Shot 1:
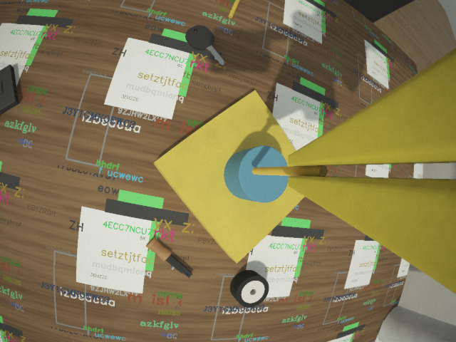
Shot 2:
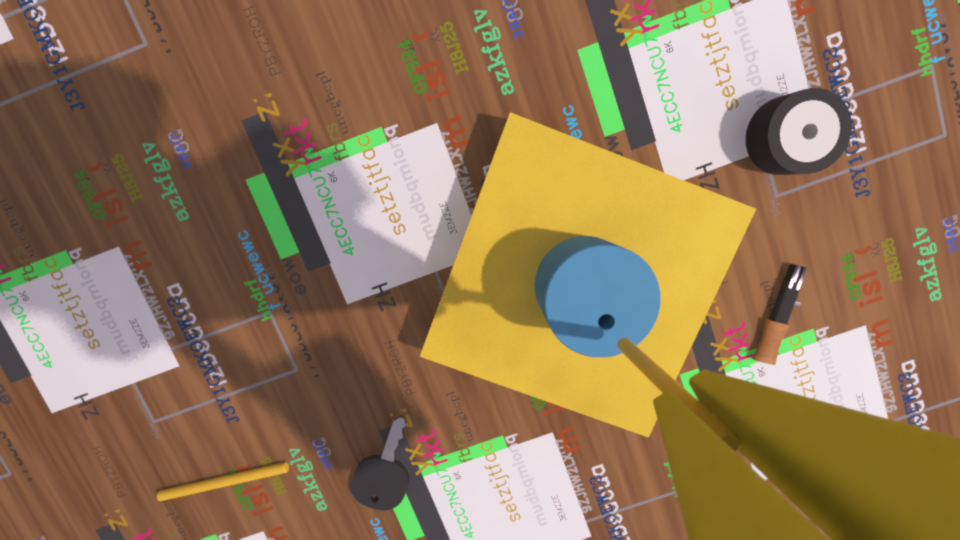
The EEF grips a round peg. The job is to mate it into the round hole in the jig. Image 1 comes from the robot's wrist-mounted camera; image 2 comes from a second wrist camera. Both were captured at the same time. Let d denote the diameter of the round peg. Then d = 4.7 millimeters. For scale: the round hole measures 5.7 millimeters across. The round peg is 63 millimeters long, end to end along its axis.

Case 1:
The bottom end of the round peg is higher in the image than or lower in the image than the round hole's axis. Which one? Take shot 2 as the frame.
Lower
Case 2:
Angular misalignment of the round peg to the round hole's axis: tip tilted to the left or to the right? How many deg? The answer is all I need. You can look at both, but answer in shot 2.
Left, 1 deg
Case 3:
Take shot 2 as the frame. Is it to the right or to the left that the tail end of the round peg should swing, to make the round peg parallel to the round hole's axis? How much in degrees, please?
Left, 1 deg
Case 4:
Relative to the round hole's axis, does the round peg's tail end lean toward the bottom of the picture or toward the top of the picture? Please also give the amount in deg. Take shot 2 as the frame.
Up, 1 deg
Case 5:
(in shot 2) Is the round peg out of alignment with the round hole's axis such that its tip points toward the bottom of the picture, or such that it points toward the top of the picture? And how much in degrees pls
Down, 1 deg
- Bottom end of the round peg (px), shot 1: [255, 171]
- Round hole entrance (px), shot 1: [257, 170]
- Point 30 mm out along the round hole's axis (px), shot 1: [280, 169]
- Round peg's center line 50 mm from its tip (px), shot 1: [304, 171]
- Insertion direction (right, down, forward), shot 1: [-0.35, 0.03, 0.94]
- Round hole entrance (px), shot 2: [606, 322]
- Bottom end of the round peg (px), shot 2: [623, 344]
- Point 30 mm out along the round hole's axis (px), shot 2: [634, 351]
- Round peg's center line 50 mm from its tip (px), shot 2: [696, 413]
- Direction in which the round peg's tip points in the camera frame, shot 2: [-0.03, -0.16, 0.99]
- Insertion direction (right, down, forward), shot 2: [0.00, -0.17, 0.99]
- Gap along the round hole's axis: 9.1 mm
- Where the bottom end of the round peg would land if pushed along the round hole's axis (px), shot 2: [616, 335]
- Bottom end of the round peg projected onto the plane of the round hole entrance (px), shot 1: [249, 171]
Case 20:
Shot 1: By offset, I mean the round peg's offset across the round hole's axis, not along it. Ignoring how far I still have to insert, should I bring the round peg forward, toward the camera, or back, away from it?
I should bring it back.
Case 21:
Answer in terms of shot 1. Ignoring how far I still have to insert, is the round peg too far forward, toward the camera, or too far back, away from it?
It's too far forward.
